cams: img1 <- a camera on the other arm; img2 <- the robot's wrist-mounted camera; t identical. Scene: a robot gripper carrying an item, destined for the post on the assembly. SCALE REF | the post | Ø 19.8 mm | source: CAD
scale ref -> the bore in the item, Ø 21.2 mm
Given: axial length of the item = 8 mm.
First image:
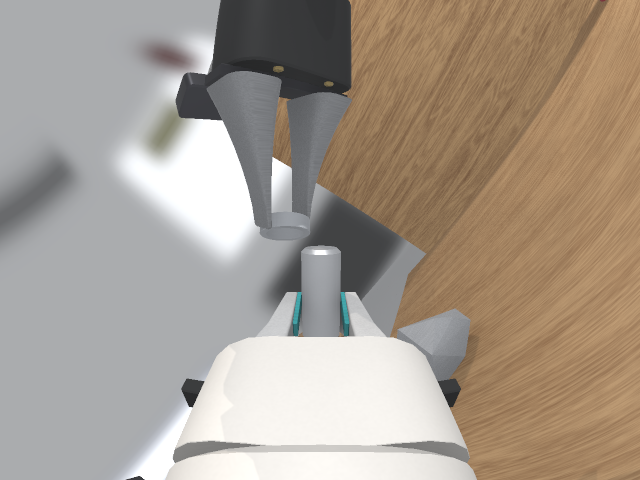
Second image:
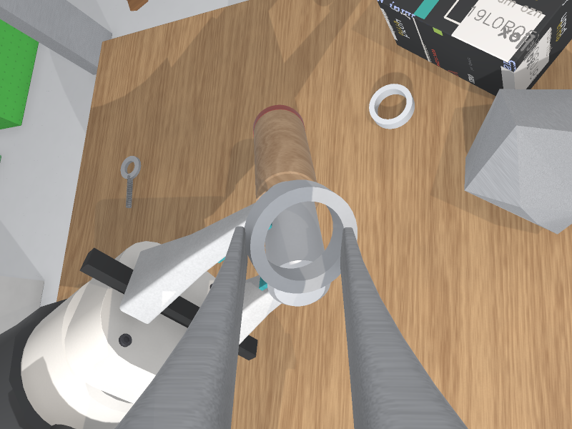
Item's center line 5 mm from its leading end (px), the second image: (302, 238)
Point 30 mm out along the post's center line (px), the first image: (321, 186)

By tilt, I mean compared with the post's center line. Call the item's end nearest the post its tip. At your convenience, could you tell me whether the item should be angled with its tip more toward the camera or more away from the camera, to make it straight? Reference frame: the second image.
Toward

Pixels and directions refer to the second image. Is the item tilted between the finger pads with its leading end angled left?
Yes
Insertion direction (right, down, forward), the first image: [0.00, 1.00, 0.10]

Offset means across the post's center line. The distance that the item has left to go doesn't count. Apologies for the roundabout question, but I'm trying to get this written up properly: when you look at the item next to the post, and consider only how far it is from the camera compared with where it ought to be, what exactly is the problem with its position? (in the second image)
It's too close to the camera

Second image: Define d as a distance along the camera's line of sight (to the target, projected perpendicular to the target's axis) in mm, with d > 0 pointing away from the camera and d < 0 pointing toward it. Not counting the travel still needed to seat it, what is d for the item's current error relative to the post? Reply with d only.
-26.7
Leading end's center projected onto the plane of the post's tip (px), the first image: (285, 243)
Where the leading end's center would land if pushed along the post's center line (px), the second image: (294, 219)
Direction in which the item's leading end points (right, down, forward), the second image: [-0.29, -0.30, 0.91]
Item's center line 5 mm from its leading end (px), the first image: (284, 225)
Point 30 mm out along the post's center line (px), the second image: (310, 372)
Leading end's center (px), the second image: (295, 231)
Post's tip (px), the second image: (299, 288)
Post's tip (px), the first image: (321, 247)
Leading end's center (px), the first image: (285, 234)
